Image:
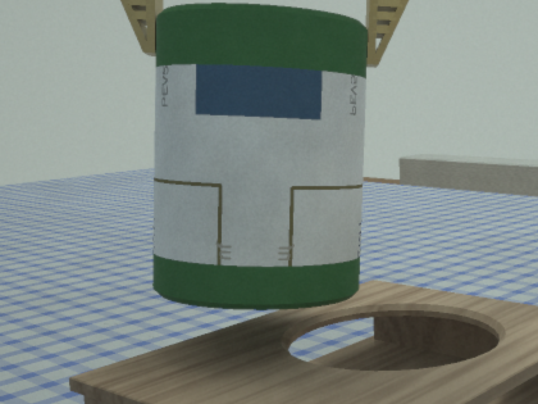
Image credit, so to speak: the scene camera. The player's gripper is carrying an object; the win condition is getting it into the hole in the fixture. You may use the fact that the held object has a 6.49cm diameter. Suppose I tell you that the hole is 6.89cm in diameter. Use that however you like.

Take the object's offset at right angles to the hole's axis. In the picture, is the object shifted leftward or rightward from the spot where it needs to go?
It's shifted leftward.
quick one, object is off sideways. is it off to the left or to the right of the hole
to the left
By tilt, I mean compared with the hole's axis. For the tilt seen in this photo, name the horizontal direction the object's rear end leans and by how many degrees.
Right, 4°
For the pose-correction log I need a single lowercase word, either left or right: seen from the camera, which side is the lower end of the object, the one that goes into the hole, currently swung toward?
left
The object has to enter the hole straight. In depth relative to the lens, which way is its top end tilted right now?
Away from the lens
